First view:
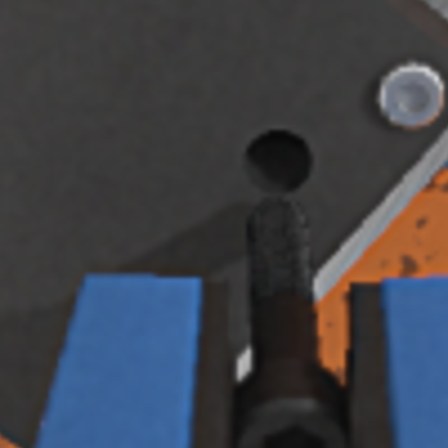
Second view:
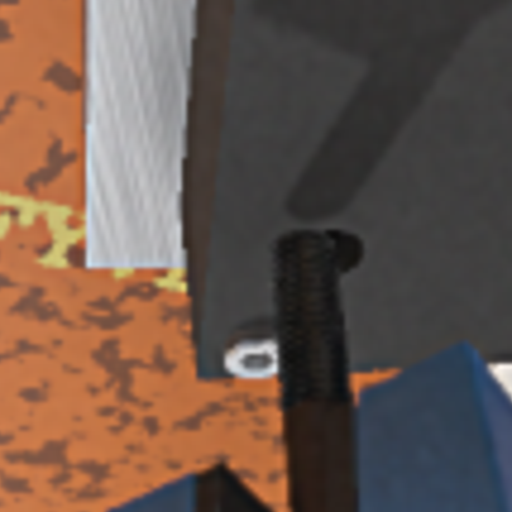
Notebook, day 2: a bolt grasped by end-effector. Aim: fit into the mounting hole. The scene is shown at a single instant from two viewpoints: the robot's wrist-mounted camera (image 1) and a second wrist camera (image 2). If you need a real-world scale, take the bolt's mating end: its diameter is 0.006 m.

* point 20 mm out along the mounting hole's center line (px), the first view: (281, 244)
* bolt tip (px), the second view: (302, 250)
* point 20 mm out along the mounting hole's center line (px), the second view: (362, 440)
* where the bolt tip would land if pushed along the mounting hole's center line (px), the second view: (298, 226)
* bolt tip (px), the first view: (276, 220)
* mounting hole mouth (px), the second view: (327, 254)
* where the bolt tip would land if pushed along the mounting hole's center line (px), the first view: (276, 210)

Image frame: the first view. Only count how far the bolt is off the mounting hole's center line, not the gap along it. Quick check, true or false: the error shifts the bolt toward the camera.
False

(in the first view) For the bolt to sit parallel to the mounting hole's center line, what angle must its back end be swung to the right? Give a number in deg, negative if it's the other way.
-1
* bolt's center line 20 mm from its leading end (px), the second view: (320, 437)
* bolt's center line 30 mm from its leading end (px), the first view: (288, 398)
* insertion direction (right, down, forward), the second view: [-0.15, -0.70, 0.70]
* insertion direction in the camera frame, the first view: [-0.02, -0.23, 0.97]
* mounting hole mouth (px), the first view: (278, 162)
